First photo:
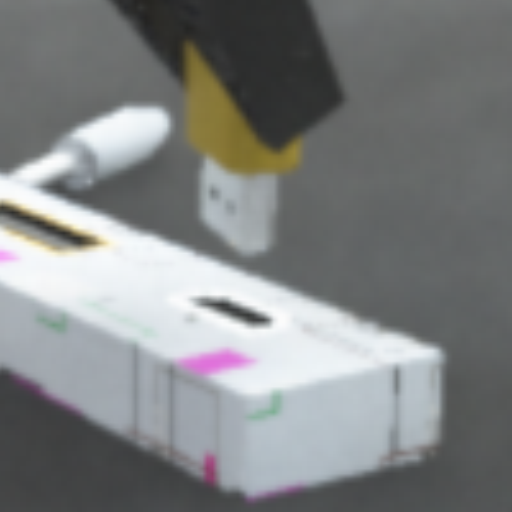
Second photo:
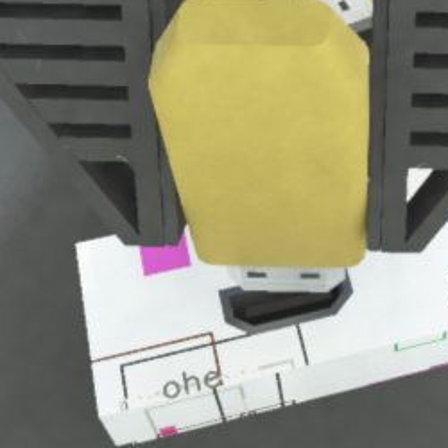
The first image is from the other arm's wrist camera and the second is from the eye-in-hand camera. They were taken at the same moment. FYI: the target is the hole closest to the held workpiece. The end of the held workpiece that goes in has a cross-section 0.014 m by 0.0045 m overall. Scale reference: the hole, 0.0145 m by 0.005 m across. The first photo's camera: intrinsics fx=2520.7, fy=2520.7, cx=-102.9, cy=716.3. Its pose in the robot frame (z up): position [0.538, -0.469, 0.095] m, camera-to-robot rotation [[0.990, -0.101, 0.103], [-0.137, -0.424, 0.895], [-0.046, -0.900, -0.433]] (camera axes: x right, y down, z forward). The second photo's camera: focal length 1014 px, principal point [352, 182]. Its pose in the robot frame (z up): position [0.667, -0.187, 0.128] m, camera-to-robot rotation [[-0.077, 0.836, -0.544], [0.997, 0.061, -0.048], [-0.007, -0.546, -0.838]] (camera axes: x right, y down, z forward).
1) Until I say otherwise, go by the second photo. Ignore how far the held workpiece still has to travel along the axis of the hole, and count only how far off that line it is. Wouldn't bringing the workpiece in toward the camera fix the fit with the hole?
No
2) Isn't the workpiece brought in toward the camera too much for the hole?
Yes
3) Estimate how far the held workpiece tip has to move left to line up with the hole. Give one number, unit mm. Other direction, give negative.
0
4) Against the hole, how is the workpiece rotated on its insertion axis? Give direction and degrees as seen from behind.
Clockwise 16°
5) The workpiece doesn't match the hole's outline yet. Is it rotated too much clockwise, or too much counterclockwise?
It's rotated too much clockwise.
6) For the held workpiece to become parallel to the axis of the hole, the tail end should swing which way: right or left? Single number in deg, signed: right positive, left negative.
0
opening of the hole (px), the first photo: [233, 311]
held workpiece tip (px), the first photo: [241, 236]
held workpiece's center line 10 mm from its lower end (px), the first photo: [242, 146]
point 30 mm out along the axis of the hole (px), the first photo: [237, 40]
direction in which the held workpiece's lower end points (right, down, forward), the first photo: [0.05, 0.90, 0.43]
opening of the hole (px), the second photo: [288, 300]
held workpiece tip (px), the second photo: [286, 275]
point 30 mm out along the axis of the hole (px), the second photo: [270, 169]
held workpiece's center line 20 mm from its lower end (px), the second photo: [275, 185]
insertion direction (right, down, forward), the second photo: [0.01, 0.55, 0.84]
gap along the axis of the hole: 8 mm
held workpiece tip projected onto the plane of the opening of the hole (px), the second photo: [290, 306]
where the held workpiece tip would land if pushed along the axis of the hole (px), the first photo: [240, 309]
